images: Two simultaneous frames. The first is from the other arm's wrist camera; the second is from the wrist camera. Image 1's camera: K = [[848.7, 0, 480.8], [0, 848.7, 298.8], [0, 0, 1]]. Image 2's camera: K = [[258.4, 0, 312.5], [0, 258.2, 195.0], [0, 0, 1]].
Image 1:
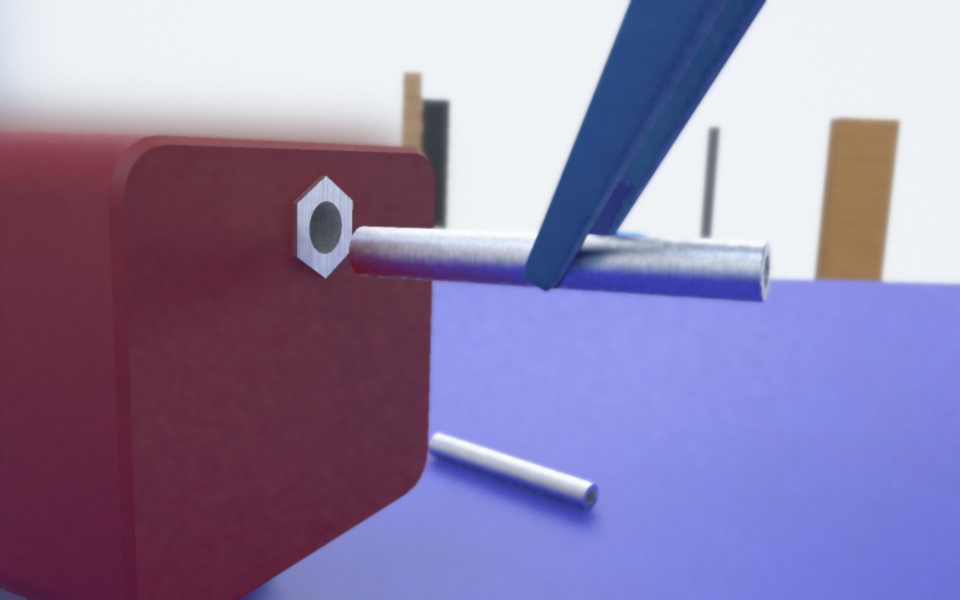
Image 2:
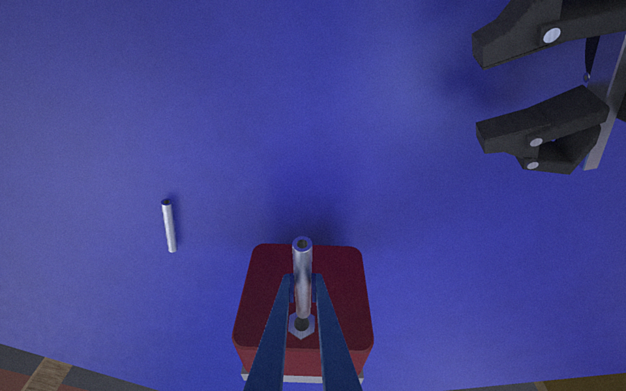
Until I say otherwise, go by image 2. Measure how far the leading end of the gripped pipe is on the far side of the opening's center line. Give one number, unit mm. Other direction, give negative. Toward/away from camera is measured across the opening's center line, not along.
3.3

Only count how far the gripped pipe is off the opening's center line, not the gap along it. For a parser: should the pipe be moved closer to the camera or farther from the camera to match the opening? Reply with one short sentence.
It should be moved closer to the camera.

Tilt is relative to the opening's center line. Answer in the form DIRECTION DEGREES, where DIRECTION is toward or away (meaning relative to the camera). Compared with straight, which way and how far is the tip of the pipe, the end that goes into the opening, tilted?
away 2
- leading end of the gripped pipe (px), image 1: [363, 251]
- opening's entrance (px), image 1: [326, 227]
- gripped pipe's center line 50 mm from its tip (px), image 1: [652, 266]
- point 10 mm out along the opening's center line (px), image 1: [373, 231]
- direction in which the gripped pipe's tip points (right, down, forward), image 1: [-0.89, -0.07, 0.44]
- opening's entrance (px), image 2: [301, 323]
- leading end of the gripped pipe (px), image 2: [303, 311]
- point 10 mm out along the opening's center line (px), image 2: [301, 315]
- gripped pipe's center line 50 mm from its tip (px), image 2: [302, 264]
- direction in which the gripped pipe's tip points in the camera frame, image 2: [-0.02, 0.73, 0.68]
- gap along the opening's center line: 8.5 mm
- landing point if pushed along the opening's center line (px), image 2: [303, 317]
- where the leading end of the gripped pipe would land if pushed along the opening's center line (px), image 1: [323, 247]

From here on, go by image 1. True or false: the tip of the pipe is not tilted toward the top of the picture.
True

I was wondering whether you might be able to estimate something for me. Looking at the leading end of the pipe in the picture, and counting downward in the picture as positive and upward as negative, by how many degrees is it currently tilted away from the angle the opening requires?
+2°
